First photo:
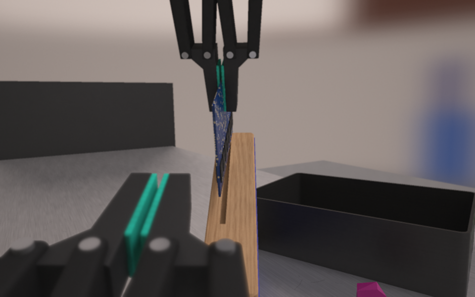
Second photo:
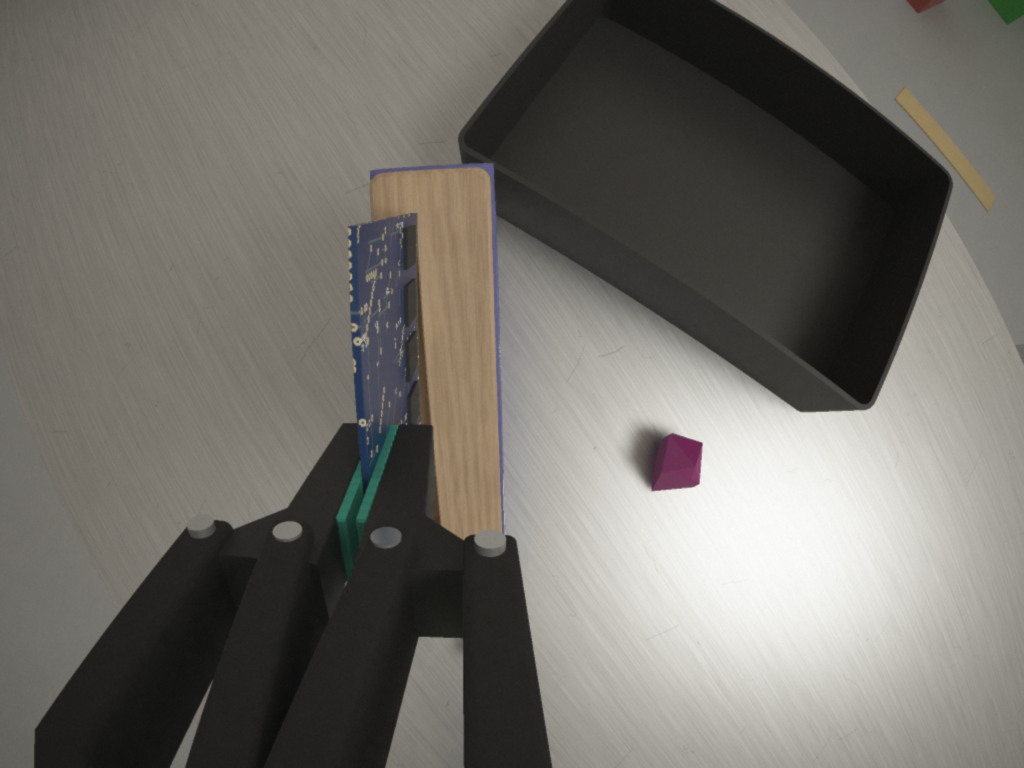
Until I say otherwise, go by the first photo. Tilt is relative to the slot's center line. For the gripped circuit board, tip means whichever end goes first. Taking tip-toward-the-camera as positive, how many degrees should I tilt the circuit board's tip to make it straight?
-5 degrees
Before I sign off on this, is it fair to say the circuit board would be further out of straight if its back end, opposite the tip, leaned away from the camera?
Yes
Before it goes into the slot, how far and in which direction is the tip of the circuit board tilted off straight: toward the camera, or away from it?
5° toward the camera
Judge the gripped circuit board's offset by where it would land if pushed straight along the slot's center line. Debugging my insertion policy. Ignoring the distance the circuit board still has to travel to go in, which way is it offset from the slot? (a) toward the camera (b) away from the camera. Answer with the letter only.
b
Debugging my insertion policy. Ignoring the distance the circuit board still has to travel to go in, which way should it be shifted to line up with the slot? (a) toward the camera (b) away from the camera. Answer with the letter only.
a
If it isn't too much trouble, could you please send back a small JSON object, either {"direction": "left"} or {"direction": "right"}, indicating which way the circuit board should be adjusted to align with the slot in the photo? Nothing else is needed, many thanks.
{"direction": "left"}
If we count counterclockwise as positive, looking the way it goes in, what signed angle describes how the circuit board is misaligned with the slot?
-3°
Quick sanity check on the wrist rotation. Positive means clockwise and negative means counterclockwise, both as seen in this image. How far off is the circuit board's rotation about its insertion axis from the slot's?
3°
